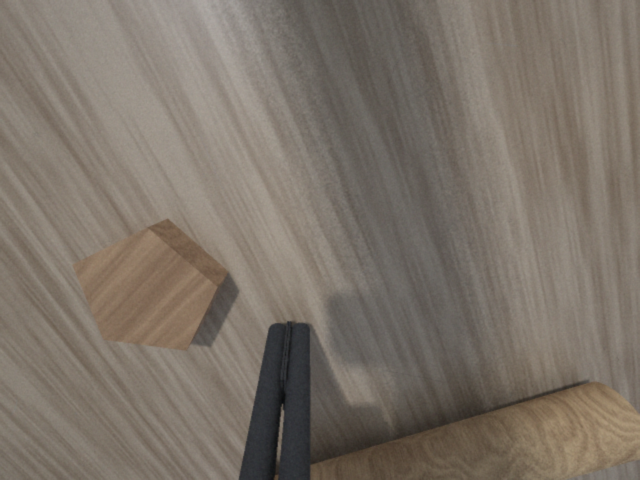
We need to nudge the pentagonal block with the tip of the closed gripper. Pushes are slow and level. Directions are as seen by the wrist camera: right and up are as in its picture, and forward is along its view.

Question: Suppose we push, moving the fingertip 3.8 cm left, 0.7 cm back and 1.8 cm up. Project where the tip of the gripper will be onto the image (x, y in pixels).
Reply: (194, 297)

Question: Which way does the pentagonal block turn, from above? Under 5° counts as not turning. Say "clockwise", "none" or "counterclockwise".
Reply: none
